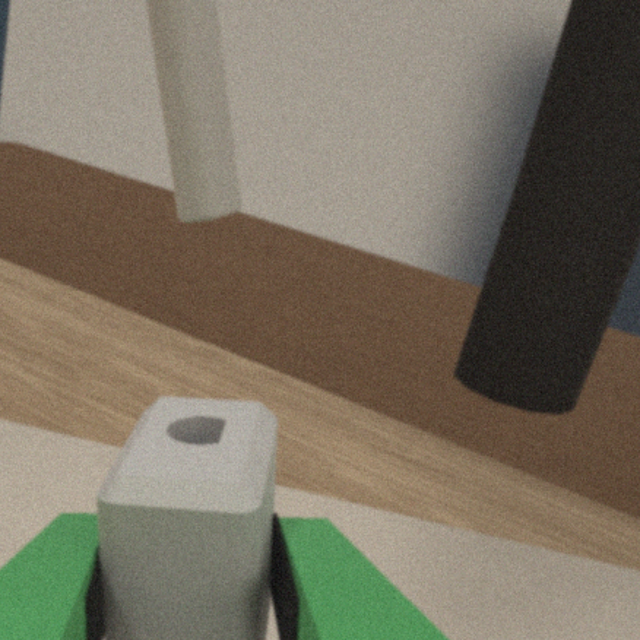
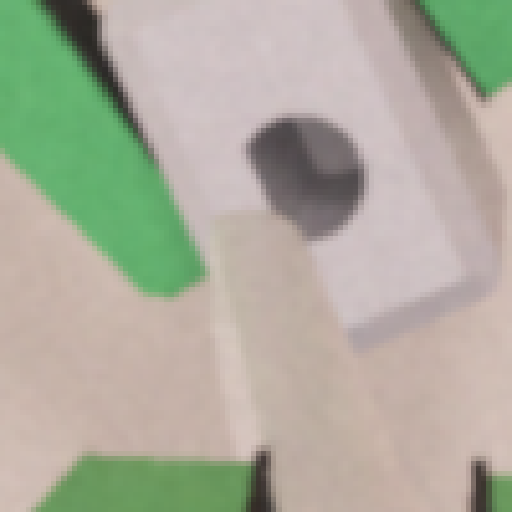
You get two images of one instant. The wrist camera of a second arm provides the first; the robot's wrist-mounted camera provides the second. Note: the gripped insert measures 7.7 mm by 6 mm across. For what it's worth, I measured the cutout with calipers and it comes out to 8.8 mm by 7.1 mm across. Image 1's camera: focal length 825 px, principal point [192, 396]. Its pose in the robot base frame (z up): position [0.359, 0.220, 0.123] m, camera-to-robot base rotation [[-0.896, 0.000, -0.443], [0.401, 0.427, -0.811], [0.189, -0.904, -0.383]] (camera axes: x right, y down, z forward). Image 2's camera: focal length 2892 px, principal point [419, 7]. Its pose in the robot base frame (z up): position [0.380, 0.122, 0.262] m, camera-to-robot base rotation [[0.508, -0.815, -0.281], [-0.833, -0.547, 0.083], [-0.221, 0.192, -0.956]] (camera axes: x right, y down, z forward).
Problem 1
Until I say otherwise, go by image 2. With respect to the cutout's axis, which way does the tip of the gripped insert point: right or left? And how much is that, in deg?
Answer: 9 degrees left
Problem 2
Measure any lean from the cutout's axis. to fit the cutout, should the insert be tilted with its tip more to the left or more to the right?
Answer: right
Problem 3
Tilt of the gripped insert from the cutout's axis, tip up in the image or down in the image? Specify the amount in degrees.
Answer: 1 degree down
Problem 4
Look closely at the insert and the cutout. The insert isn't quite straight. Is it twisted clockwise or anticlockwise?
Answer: clockwise
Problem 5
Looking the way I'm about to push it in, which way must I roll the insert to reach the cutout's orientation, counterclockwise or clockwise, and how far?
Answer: Counterclockwise, 24°.
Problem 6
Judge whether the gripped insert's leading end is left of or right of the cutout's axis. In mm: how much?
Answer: 1 mm left
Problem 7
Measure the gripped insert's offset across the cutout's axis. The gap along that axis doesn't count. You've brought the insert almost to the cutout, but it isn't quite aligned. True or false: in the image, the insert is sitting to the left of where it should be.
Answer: True
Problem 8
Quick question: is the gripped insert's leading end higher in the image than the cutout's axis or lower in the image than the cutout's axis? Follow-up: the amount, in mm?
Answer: 1 mm lower
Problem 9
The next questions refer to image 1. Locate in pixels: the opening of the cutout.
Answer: [201, 430]
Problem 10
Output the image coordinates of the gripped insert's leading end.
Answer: [211, 216]
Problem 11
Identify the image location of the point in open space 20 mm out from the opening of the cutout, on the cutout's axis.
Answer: [200, 271]
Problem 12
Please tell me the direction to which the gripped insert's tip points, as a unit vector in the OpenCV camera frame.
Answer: [0.14, 0.94, 0.29]
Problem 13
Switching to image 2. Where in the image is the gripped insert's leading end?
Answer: [248, 272]
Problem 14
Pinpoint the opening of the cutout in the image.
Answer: [301, 178]
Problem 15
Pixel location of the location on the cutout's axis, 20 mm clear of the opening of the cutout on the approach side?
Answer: [273, 234]
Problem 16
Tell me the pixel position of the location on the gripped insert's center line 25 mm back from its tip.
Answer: [274, 364]
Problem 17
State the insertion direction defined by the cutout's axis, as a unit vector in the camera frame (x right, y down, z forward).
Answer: [0.04, -0.11, 0.99]
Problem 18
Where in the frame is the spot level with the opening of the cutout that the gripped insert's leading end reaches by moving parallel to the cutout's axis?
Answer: [288, 194]
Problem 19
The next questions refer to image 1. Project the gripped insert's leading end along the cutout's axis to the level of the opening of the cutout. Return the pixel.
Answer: [211, 428]
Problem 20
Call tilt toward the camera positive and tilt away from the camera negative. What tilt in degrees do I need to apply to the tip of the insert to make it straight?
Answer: -4°
